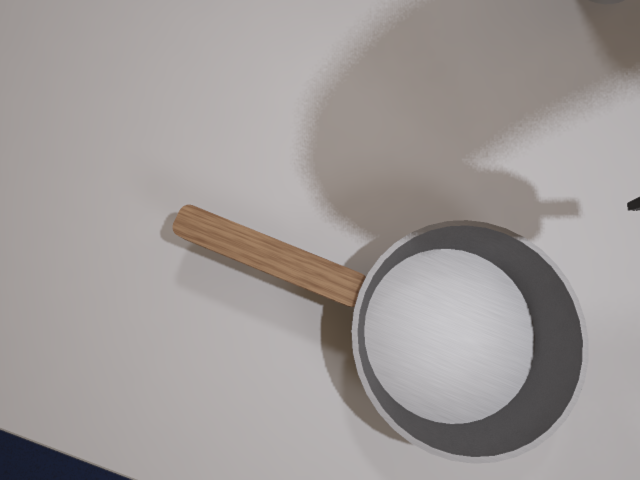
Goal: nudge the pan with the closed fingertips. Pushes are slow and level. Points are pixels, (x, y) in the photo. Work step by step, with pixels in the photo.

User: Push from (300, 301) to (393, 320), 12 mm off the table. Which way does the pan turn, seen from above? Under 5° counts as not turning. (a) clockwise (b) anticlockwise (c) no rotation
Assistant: Center of mass: (441, 328)
Looking along the push, its line passes 1 mm right of the center of mass.
That leaves almost no lever to turn it.
Answer: c
